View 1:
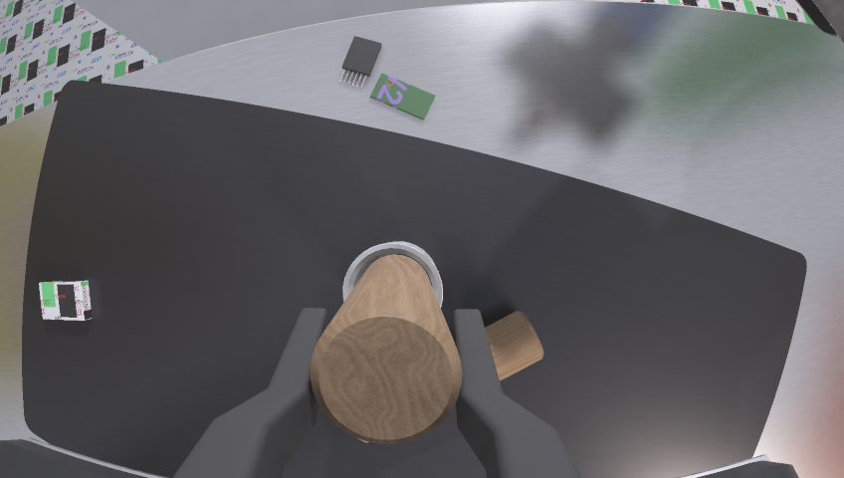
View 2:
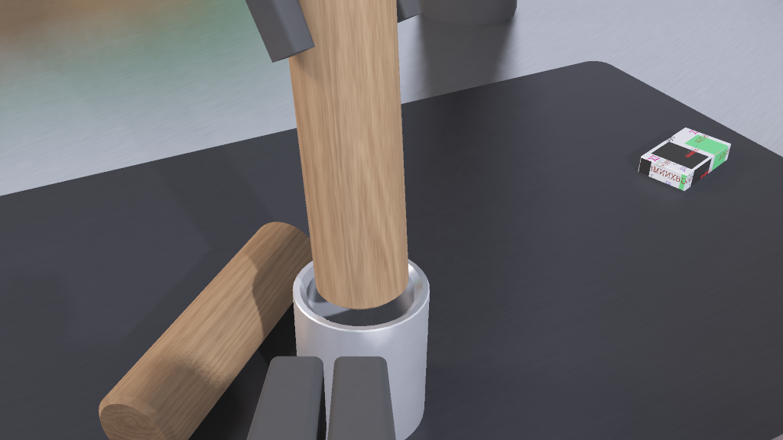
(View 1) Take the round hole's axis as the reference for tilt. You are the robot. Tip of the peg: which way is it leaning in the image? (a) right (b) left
b
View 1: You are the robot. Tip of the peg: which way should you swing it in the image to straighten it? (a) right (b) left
a
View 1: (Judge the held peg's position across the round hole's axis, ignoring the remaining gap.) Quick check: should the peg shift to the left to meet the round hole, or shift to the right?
It should shift to the left.
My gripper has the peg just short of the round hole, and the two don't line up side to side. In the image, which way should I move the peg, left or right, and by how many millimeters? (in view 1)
Left, 1.5 mm
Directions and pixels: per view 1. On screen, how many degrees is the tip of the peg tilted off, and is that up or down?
2°, up
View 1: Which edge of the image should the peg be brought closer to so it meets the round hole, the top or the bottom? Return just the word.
bottom
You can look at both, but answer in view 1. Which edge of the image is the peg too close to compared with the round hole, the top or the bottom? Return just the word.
top
